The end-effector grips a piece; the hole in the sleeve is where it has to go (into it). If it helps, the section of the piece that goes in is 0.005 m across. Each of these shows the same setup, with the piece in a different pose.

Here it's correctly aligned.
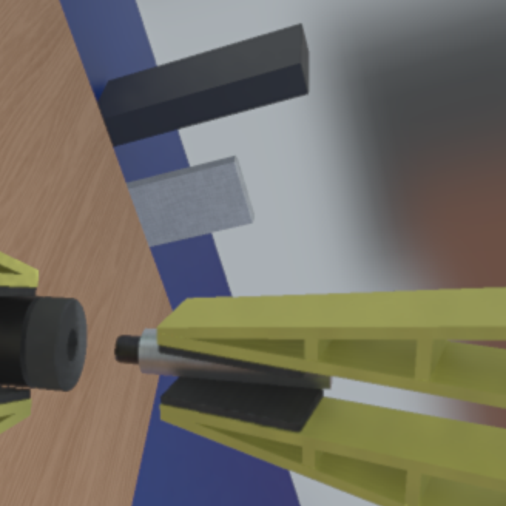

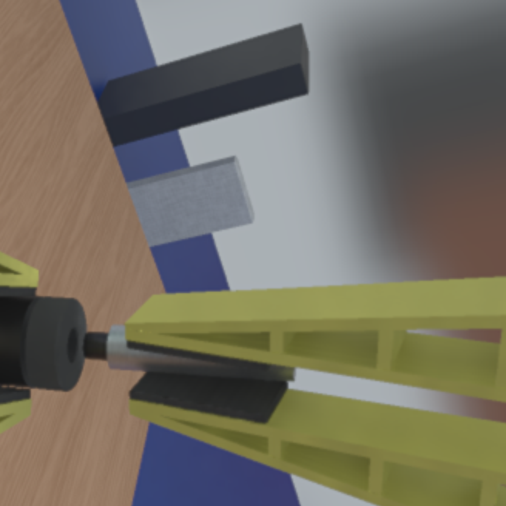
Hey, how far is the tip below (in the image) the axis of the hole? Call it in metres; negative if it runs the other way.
0.000
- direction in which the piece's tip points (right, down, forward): [-0.96, -0.05, 0.28]
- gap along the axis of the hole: 0.002 m

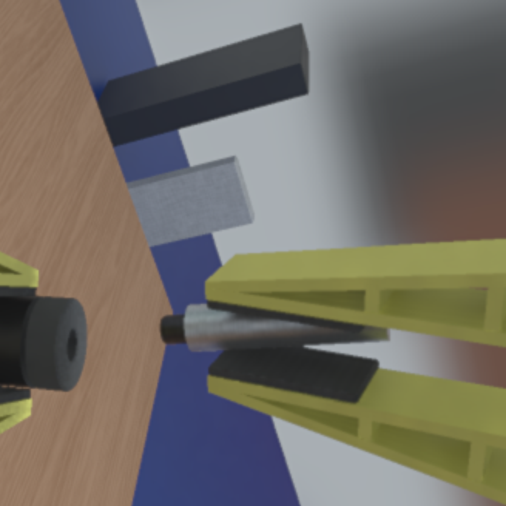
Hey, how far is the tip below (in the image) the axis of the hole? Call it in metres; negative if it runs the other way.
-0.004
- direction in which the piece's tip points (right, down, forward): [-0.92, 0.06, 0.39]
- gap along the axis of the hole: 0.017 m

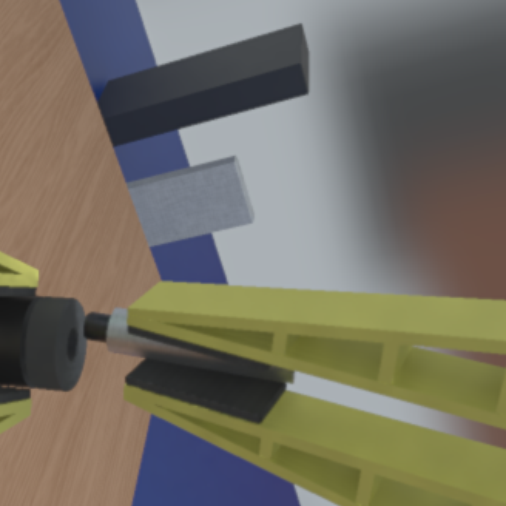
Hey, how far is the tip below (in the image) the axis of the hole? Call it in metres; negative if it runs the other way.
-0.004
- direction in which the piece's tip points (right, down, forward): [-0.95, -0.16, 0.29]
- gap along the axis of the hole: 0.003 m

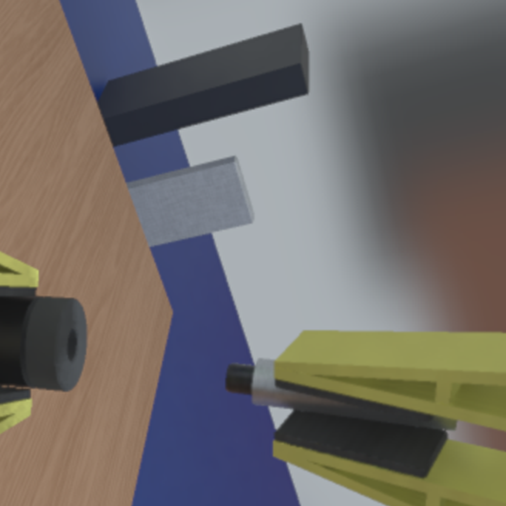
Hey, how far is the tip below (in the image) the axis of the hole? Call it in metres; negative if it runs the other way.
0.003
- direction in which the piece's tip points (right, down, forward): [-0.94, -0.10, 0.33]
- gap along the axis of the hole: 0.027 m

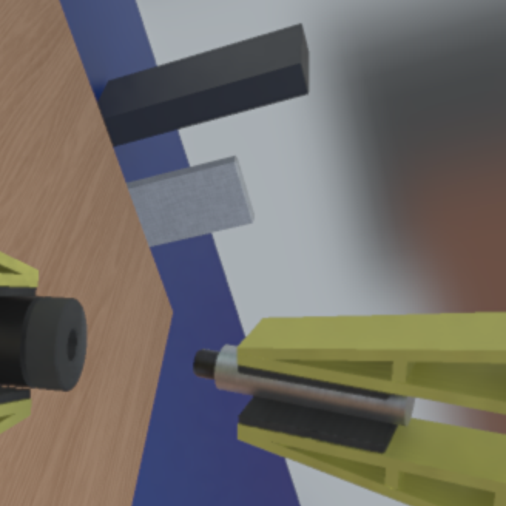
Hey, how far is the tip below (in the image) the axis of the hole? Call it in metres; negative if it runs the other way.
0.001
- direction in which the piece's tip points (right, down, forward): [-0.86, -0.15, 0.49]
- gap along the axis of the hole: 0.021 m
